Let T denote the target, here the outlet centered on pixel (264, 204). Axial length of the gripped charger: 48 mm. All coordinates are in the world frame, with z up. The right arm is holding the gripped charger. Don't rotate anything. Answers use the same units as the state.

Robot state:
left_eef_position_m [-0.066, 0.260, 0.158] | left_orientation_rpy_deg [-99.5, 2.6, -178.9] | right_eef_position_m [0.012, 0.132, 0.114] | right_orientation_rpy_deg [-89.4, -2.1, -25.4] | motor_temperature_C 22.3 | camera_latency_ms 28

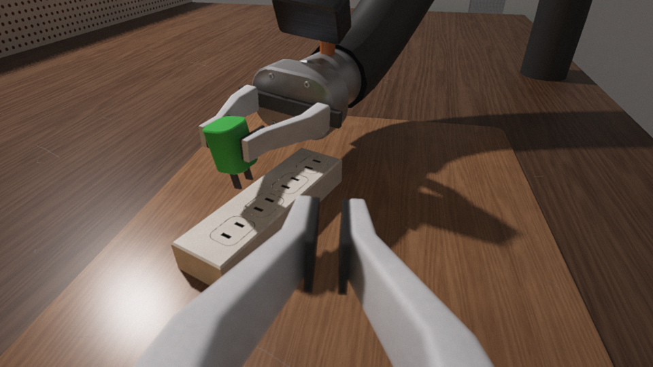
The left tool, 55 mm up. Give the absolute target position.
[-0.066, 0.260, 0.213]
